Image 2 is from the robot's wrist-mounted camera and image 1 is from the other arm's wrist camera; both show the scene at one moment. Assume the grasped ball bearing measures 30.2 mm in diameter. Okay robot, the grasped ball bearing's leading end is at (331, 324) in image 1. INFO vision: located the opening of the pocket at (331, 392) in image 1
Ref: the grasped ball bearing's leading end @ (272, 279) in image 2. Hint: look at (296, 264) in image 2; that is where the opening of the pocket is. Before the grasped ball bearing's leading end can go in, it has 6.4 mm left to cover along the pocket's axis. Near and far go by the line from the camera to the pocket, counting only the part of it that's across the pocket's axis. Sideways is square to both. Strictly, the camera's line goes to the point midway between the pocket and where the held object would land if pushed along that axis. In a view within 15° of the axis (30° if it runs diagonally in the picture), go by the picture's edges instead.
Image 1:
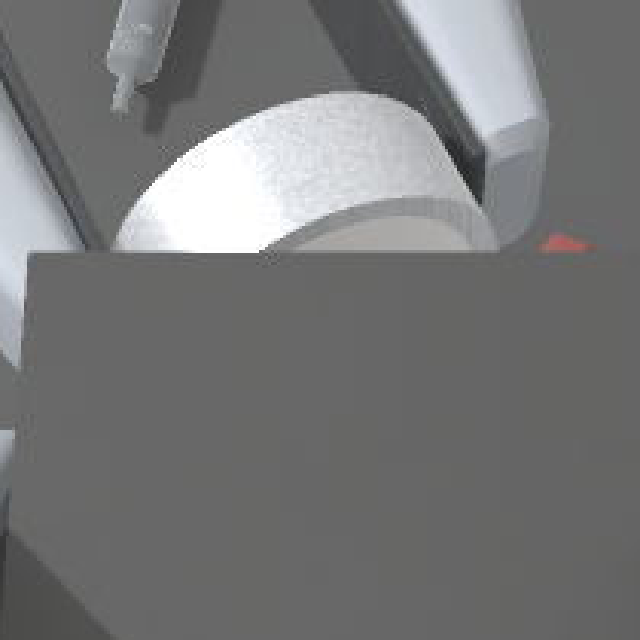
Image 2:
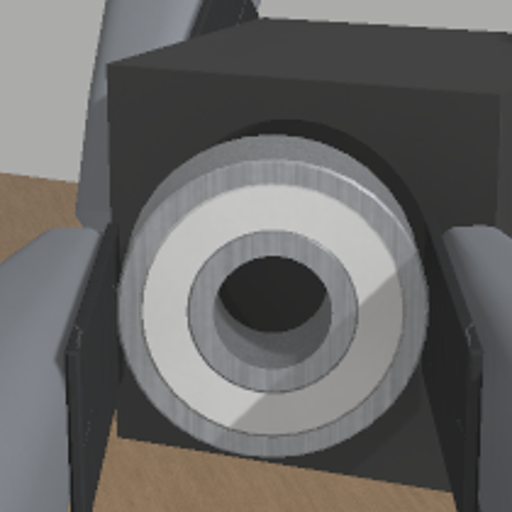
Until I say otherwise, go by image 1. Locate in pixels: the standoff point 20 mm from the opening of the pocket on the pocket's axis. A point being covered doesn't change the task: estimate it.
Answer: (331, 187)
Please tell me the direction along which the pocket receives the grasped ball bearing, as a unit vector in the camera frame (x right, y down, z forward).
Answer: [0.00, 0.89, -0.46]
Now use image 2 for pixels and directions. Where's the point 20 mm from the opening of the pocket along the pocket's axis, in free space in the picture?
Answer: (213, 315)
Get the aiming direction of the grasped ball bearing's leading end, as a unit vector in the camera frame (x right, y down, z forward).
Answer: [-0.01, -0.31, 0.95]
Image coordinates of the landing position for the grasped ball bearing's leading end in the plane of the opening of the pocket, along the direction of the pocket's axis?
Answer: (297, 264)
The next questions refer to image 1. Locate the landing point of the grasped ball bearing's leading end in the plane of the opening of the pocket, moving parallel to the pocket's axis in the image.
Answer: (331, 392)
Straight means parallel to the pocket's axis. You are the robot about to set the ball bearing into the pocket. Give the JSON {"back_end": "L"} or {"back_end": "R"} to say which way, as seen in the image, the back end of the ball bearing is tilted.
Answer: {"back_end": "L"}
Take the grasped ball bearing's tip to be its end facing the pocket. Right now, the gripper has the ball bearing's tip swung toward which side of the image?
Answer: Right
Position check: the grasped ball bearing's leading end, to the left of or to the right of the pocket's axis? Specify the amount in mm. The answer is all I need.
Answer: 0.0 mm
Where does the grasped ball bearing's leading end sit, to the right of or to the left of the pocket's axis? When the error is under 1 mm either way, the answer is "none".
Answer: none
